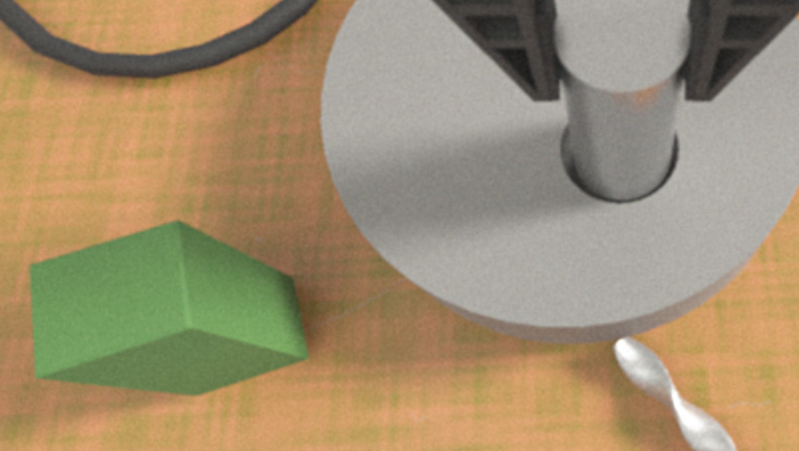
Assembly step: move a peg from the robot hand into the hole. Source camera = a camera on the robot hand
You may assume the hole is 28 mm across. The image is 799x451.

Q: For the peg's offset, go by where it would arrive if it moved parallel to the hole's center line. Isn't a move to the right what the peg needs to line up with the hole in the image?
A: No

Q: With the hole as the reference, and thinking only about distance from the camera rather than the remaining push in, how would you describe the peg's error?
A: Closer to the camera than the target

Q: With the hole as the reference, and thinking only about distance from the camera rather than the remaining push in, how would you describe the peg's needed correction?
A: Further from the camera
